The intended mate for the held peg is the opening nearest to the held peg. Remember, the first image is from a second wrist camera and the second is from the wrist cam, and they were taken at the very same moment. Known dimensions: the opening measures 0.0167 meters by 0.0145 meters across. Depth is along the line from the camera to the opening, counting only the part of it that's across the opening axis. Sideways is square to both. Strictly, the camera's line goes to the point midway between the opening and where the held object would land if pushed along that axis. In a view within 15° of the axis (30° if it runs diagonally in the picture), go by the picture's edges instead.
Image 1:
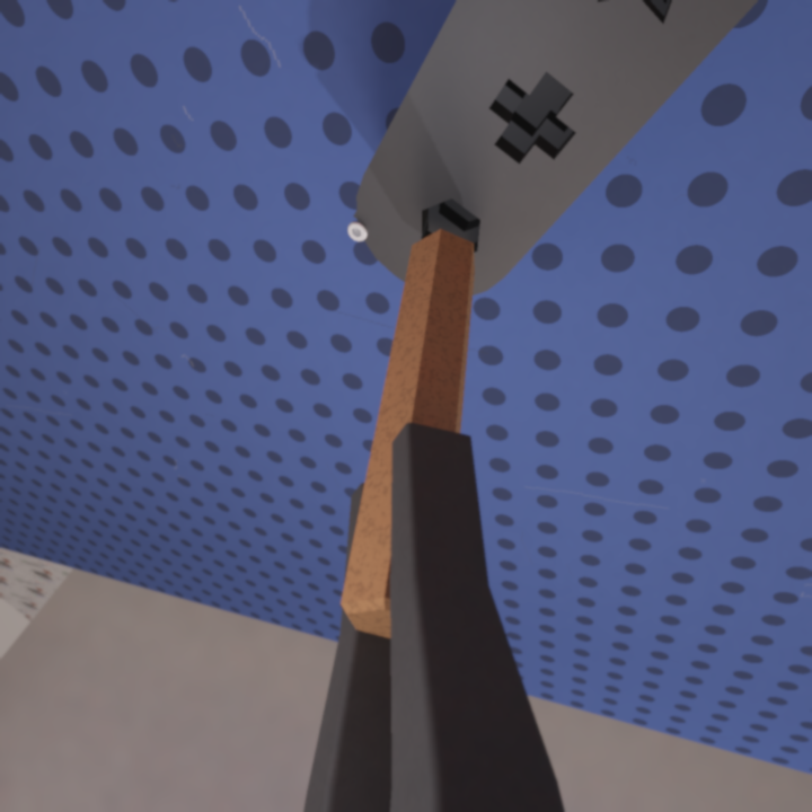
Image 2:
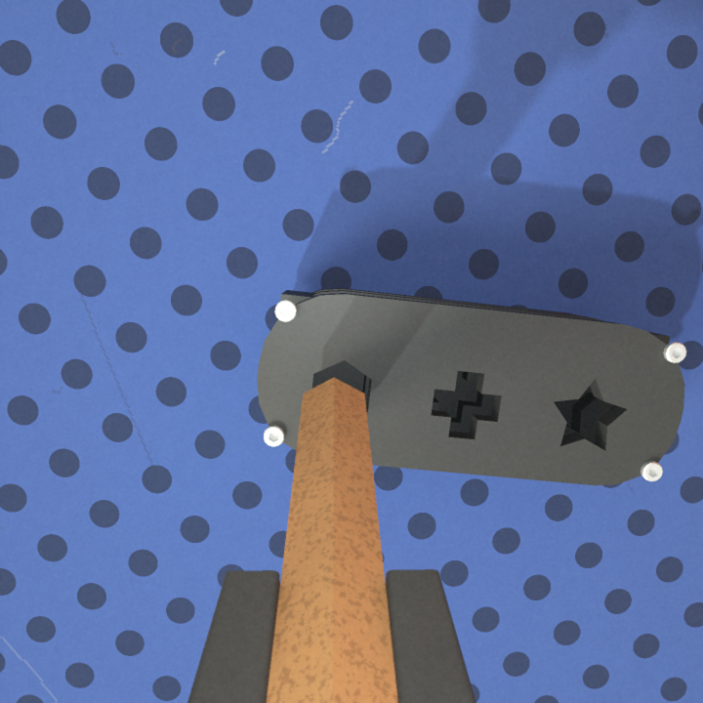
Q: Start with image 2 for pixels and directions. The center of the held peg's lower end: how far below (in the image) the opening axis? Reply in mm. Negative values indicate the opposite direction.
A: 1.7

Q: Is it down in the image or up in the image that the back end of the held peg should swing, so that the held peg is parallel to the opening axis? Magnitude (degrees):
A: up, 13°

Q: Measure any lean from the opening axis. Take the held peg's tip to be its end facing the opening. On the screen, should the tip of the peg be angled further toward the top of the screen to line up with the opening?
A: No

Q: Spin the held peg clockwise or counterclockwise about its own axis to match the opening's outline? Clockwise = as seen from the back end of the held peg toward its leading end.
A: clockwise

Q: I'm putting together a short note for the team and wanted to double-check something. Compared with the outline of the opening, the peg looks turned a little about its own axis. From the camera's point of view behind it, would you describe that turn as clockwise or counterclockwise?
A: Counterclockwise

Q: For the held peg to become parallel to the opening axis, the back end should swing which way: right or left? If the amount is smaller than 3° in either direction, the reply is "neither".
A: neither

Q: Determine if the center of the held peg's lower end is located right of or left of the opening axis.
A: left

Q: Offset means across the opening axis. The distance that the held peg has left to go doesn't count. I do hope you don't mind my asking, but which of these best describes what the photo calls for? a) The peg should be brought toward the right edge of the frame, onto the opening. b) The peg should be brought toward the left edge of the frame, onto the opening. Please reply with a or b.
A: a

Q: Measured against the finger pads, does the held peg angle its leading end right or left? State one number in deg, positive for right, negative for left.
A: 0
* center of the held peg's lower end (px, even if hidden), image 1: (444, 255)
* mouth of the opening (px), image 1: (449, 231)
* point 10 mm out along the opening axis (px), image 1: (438, 251)
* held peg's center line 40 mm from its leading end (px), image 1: (426, 383)
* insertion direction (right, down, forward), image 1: [0.32, -0.68, 0.66]
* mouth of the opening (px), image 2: (340, 393)
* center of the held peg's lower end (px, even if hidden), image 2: (333, 407)
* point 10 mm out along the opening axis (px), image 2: (342, 402)
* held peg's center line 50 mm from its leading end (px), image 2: (333, 553)
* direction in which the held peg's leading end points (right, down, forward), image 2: [-0.03, -0.37, 0.93]
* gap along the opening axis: 7.3 mm
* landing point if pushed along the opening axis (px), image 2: (333, 399)
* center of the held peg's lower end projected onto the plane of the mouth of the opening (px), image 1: (452, 240)

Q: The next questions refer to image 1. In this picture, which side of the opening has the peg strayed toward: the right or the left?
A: It has strayed toward the right.

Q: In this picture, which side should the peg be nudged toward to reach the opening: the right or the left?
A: It should be nudged toward the left.
